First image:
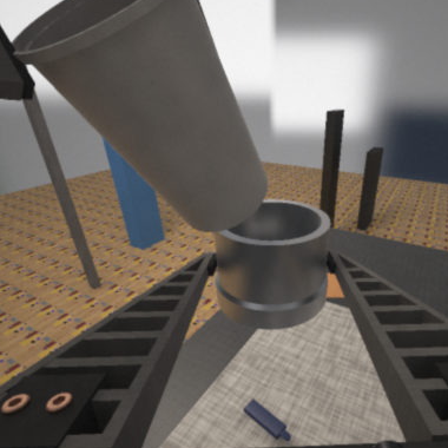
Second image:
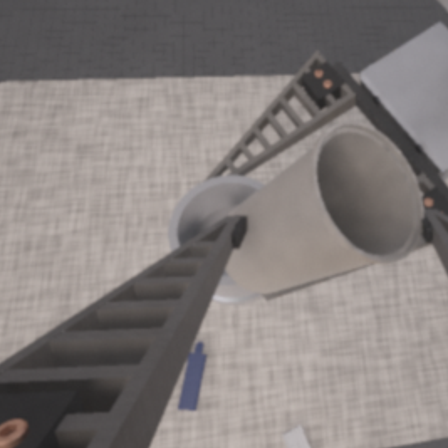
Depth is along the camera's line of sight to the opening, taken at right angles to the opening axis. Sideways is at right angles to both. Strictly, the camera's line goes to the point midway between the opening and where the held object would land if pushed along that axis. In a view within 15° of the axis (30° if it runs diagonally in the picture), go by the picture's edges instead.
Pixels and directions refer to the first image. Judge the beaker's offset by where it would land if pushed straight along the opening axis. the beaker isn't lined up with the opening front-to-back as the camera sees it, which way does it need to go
back, away from the camera

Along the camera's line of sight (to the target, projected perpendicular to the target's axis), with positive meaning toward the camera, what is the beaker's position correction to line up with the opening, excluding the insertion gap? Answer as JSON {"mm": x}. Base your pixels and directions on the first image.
{"mm": -3.6}

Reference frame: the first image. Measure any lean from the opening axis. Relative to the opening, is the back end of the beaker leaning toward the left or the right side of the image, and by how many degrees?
Toward the left side, 20.0 degrees

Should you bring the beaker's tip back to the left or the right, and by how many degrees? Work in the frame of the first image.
The left, 20.0°

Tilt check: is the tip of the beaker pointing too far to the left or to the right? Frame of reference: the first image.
right

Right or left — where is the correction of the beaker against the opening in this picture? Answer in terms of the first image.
Right

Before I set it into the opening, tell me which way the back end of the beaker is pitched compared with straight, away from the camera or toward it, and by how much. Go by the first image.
Toward the camera by 27.0°

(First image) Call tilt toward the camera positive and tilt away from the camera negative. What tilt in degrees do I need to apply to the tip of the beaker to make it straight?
+27.0°

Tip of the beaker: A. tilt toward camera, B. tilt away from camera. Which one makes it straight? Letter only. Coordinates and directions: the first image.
A
